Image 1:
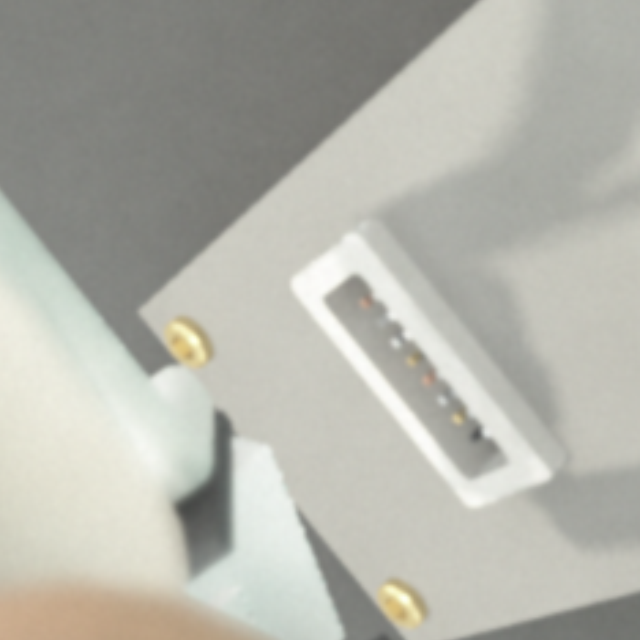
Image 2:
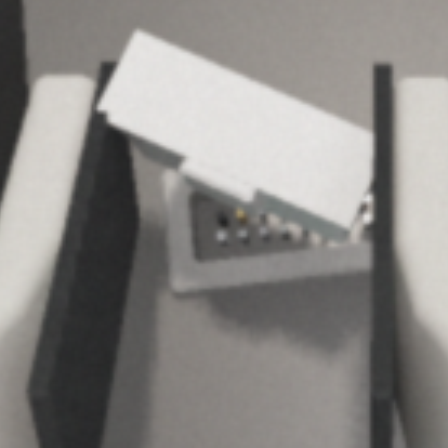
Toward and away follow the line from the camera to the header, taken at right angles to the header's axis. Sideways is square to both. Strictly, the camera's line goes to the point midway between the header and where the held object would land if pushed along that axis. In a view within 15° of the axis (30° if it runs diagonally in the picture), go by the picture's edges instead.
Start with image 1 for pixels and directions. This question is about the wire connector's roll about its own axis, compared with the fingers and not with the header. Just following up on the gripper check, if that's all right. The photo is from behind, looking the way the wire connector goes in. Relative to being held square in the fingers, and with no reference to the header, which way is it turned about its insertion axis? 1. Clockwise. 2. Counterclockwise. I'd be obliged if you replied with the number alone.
1
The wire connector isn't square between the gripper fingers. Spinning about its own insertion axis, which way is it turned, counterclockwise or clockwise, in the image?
clockwise
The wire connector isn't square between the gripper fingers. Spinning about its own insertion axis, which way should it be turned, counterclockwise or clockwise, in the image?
counterclockwise
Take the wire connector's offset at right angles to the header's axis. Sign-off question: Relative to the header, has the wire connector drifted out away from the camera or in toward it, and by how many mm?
Out away from the camera, 2.1 mm
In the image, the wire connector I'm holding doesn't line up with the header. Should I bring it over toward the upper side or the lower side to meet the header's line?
upper
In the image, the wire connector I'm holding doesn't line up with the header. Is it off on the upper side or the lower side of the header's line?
lower
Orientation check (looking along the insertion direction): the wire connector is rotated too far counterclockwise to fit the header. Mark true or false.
False
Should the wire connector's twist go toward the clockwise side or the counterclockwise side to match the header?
counterclockwise
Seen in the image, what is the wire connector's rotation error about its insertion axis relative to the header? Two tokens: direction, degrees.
clockwise 31
